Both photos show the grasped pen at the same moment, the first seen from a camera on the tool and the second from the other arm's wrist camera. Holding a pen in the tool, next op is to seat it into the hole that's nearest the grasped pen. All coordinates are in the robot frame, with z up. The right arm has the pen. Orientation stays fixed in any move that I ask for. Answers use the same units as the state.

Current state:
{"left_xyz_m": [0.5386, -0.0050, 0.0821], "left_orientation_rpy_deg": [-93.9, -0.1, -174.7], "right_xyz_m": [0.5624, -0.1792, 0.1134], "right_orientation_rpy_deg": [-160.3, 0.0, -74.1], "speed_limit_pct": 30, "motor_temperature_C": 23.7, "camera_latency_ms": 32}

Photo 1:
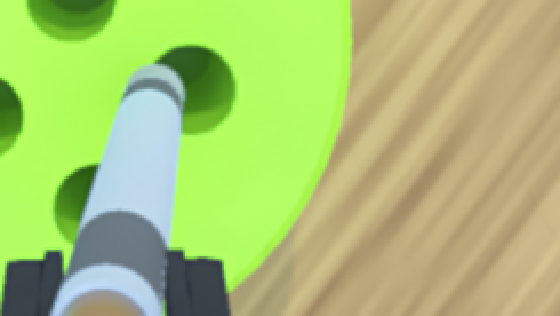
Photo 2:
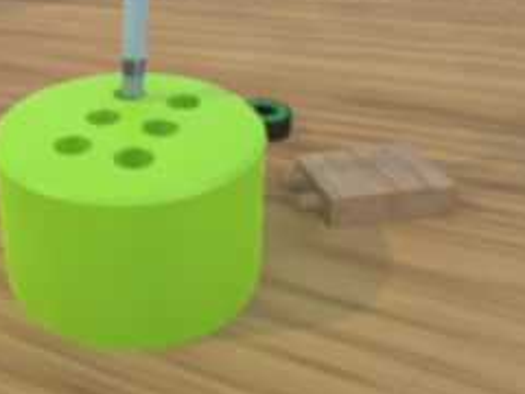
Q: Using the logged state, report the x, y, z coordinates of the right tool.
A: [0.5624, -0.1792, 0.1134]
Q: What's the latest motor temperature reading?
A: 23.7 C
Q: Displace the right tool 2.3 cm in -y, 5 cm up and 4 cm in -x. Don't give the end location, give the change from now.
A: [-0.0400, -0.0230, 0.0500]
